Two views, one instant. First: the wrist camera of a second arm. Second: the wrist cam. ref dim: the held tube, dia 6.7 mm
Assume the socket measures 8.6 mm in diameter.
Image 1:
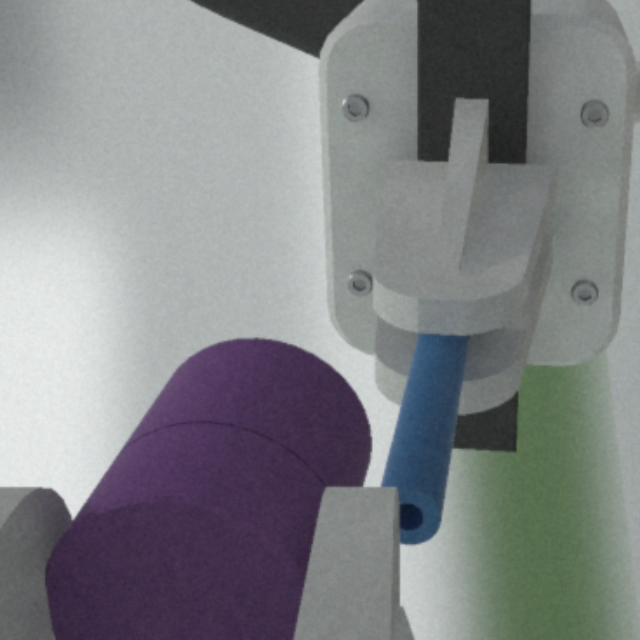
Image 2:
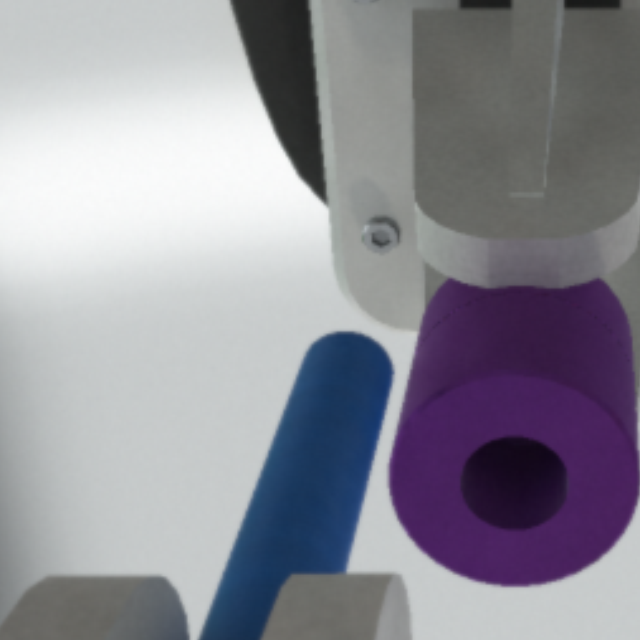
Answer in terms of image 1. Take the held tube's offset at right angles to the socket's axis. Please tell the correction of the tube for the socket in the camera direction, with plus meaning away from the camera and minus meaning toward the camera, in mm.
-8 mm

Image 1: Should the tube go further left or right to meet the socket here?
left

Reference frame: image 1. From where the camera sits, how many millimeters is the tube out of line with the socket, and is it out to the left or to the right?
15 mm, to the right
